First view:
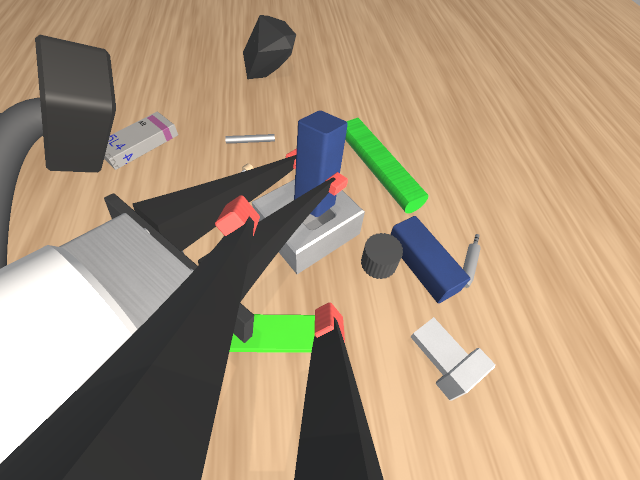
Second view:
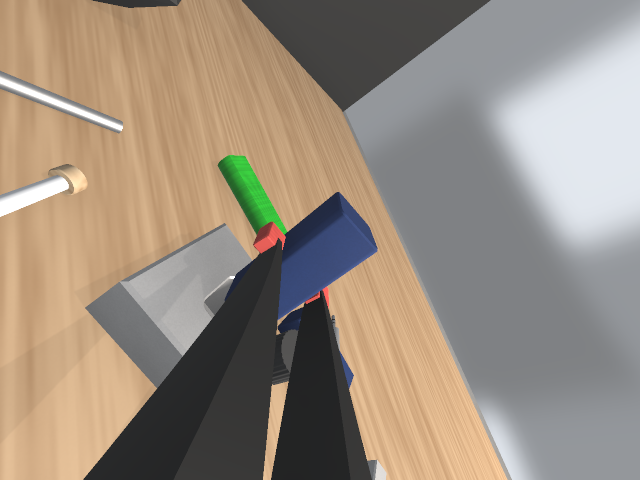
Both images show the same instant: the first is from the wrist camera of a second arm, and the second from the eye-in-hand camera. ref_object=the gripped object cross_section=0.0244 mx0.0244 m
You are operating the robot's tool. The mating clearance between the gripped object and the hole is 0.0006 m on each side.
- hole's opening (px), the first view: (314, 212)
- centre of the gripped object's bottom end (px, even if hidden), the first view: (314, 203)
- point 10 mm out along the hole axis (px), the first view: (314, 204)
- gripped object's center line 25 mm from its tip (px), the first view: (317, 176)
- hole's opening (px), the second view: (234, 307)
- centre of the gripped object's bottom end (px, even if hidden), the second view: (248, 301)
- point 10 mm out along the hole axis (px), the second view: (247, 301)
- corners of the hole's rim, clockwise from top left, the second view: (202, 302), (233, 275), (260, 311), (235, 344)
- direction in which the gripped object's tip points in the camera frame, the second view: [-0.76, 0.58, 0.30]
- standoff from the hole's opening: 10.8 mm
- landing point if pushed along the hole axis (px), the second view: (234, 308)
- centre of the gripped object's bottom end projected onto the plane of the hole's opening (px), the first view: (314, 212)
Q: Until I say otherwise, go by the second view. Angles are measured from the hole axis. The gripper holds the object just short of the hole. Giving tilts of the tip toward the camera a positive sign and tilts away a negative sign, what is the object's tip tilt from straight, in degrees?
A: +7°
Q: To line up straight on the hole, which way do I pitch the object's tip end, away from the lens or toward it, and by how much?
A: Away from the lens, 7°
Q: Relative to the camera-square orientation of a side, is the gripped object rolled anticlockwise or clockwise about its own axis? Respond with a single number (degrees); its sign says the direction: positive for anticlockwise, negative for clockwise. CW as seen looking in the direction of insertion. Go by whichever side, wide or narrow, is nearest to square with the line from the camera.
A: 23
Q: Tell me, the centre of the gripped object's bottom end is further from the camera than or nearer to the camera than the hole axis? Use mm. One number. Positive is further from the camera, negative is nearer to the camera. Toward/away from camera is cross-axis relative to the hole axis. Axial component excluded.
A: -0.1
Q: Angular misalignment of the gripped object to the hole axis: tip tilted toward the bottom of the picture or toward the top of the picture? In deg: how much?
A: down, 10°
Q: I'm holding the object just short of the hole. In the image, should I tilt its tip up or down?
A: Up
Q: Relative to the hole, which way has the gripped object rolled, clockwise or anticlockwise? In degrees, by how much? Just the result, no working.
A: anticlockwise, 14°
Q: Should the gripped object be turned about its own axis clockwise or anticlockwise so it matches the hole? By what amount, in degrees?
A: clockwise, 14°
